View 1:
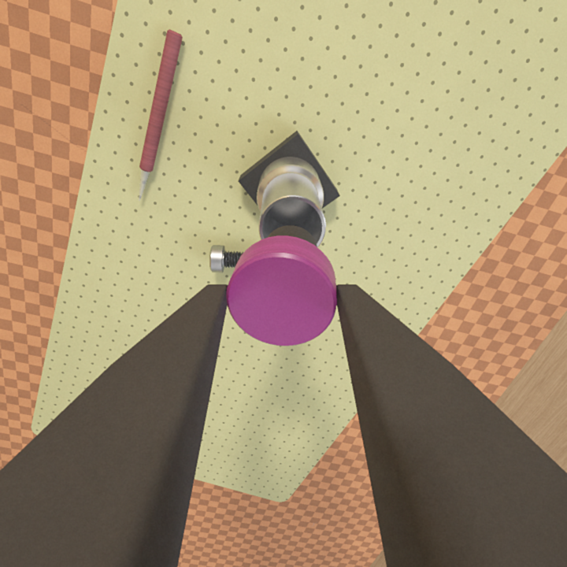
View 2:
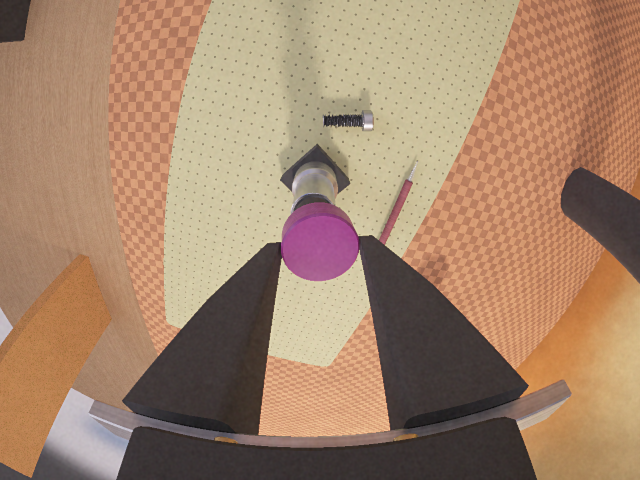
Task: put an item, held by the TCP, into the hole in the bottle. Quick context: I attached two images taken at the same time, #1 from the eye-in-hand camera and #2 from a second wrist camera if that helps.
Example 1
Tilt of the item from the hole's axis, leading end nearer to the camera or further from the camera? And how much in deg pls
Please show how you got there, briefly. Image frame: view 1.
Leading end at [290, 250]
30 mm back along its center line: [283, 286]
If it were straight, that would be at [292, 285]
The difference has a component of 1.4 px further from the camera
At about 2.48 px/mm, that's 1.4 / 2.48 = 0.6 mm
Its back end leans asin(0.6 / 30) = 1° that way, so its leading end points nearer to the camera
So: nearer, 1 degree
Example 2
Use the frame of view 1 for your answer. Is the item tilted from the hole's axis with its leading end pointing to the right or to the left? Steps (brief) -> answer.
Leading end at [290, 250]
30 mm back along its center line: [283, 286]
If it were straight, that would be at [292, 285]
The difference has a component of 8.8 px to the left
At about 2.84 px/mm, that's 8.8 / 2.84 = 3.1 mm
Its back end leans asin(3.1 / 30) = 6° that way, so its leading end points to the right
So: right
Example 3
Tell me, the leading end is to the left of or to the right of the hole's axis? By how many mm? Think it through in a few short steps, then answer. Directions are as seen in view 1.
Leading end at [290, 250], hole at [292, 228]
Gap along the axis ≈ 11.7 mm
Pushed straight in, it lands at [290, 239]
Its miss has a component of 2.6 px to the left
Scale that way ≈ 2.25 px/mm
Offset = 2.6 / 2.25 = 1.2 mm
So: left, 1.2 mm
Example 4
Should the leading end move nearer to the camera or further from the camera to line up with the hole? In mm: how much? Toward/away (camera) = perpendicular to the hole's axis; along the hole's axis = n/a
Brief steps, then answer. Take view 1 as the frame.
View 1: leading end at [290, 250], hole at [292, 228]
View 2: leading end at [313, 215], hole at [313, 214]
Let g be the gap along the axis, d the offset away from view 1's camera, and s the offset to the right in view 1
s ≈ -1.2 mm
In view 1 it looks 9.0 mm out along the axis: 0.35 g + 0.94 d + 0.01 s = 9.0
In view 2 it looks 0.2 mm out along the axis: 0.43 g - 0.89 d + 0.18 s = 0.2
Solving: g = 11.8 mm, d = 5.2 mm
So: nearer, 5.2 mm
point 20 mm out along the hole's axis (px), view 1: [293, 246]
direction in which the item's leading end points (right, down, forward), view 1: [0.10, -0.51, 0.86]
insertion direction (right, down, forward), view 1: [0.00, -0.49, 0.87]
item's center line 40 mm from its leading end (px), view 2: [320, 249]
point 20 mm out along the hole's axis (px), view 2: [313, 229]
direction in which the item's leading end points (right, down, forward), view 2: [-0.10, -0.48, 0.87]
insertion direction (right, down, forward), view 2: [0.00, -0.51, 0.86]
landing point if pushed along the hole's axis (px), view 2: [314, 207]
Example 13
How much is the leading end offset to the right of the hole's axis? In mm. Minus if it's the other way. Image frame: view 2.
+0.1
